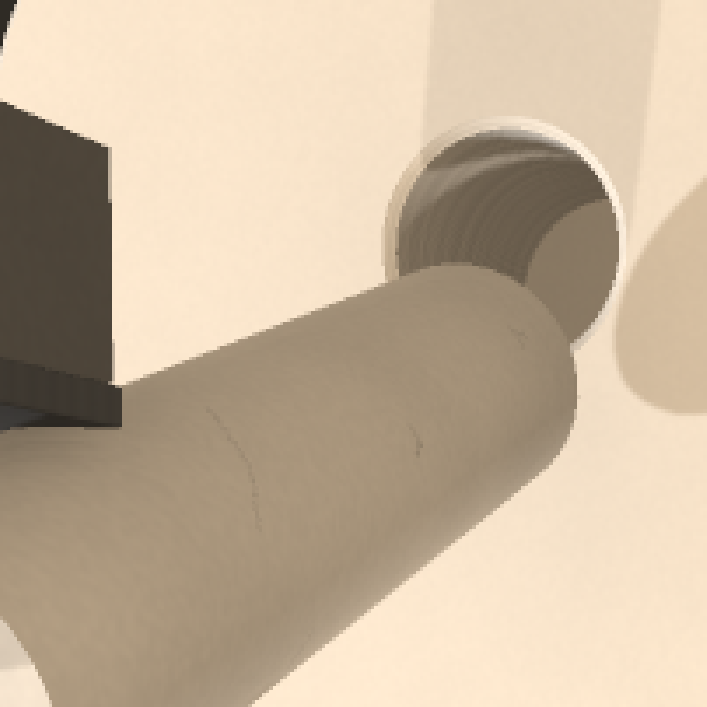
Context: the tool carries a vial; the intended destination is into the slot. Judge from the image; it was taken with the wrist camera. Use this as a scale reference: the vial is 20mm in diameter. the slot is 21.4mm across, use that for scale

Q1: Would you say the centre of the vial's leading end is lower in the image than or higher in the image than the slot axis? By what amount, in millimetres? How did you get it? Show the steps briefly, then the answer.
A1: Leading end at [469, 380], slot at [503, 246]
Gap along the axis ≈ 10.2 mm
Pushed straight in, it lands at [508, 389]
Its miss has a component of 133.5 px toward the bottom of the picture
Scale that way ≈ 11.1 px/mm
Offset = 133.5 / 11.1 = 12.0 mm
Answer: Lower, 12.0 mm
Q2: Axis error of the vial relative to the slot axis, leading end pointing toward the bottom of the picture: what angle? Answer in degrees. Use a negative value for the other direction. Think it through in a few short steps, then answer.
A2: Leading end at [469, 380]
50 mm back along its center line: [206, 531]
If it were straight, that would be at [183, 315]
The difference has a component of 199.6 px toward the bottom of the picture
At about 16.21 px/mm, that's 199.6 / 16.21 = 12.3 mm
Its rear end leans asin(12.3 / 50) = 14° that way, so its leading end points toward the top of the picture
Answer: -14
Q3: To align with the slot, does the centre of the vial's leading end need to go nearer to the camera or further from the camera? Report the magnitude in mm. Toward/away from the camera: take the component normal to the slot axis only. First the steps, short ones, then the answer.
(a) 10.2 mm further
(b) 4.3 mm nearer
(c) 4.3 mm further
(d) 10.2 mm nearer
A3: Leading end at [469, 380], slot at [503, 246]
Gap along the axis ≈ 10.2 mm
Pushed straight in, it lands at [508, 389]
Its miss has a component of 45.5 px nearer to the camera
Scale that way ≈ 10.55 px/mm
Offset = 45.5 / 10.55 = 4.3 mm
Answer: c
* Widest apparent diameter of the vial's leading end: 214 px
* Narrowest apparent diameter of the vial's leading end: 191 px
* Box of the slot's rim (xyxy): [392, 126, 616, 365]
